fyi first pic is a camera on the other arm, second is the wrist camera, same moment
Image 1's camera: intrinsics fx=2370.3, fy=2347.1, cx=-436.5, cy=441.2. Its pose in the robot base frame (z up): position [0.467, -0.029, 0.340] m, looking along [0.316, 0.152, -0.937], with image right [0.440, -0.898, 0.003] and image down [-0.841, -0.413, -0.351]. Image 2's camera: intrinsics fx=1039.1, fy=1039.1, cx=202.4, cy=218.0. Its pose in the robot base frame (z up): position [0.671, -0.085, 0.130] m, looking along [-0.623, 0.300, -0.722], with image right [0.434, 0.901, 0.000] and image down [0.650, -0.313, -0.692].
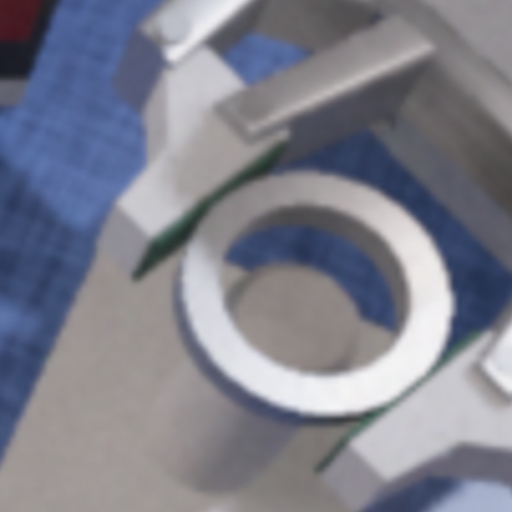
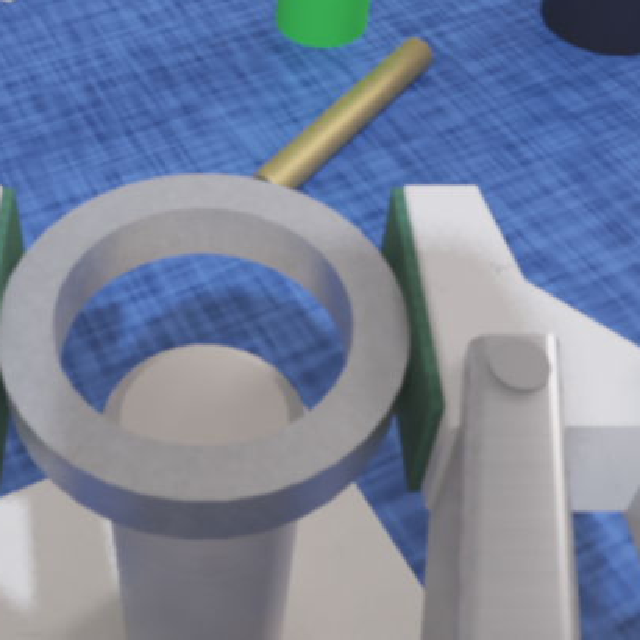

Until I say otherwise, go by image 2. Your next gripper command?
It's lined up and straight, so slide it straight on.
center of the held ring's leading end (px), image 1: (301, 309)
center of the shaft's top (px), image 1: (294, 321)
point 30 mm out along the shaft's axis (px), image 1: (366, 224)
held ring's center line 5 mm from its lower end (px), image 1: (312, 293)
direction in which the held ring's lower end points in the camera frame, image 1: [0.00, 0.35, 0.94]
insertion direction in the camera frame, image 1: [0.00, 0.35, 0.94]
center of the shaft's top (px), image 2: (204, 416)
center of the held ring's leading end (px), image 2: (202, 359)
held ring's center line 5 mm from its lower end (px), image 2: (202, 324)
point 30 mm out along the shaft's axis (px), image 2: (204, 178)
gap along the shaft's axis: 7 mm
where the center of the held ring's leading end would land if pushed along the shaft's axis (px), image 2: (202, 402)
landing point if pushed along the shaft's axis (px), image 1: (286, 329)
